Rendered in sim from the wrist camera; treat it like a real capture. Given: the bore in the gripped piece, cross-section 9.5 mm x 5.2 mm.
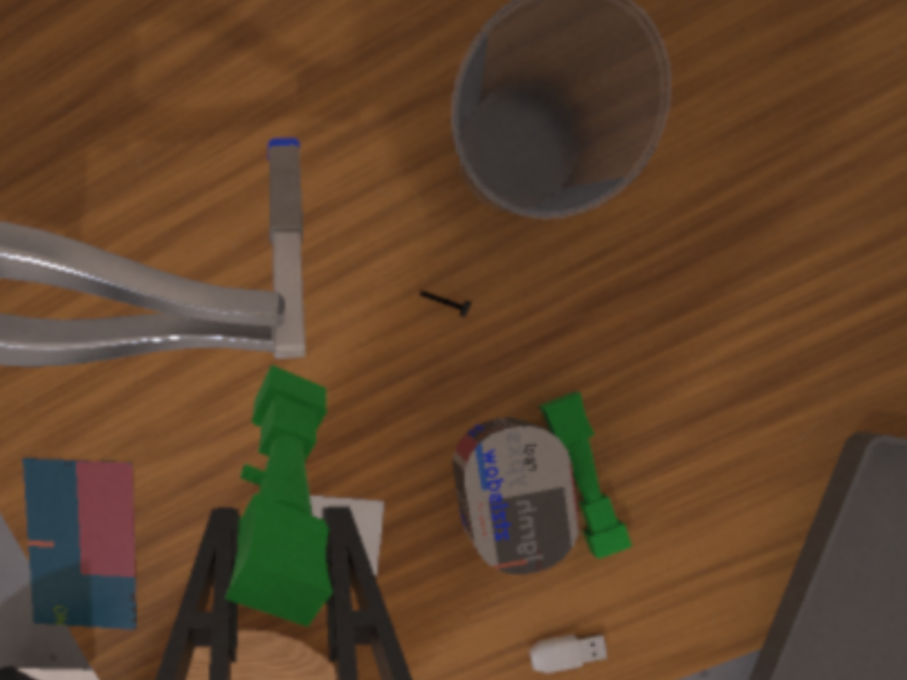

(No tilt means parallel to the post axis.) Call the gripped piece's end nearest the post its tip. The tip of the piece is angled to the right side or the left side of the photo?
It is angled to the right side.

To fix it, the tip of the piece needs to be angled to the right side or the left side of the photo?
It needs to be angled to the left side.

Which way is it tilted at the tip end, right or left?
right

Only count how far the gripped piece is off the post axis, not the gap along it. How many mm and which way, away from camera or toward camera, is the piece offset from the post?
3 mm toward the camera.

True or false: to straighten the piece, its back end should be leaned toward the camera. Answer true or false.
false

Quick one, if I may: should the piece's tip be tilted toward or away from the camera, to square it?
Toward

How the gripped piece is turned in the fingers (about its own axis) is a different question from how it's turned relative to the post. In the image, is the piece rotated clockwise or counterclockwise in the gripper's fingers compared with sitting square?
clockwise

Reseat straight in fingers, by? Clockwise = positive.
-25°

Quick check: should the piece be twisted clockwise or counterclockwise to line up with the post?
counterclockwise

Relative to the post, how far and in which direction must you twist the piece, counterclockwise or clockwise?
Twist it 24° counterclockwise.
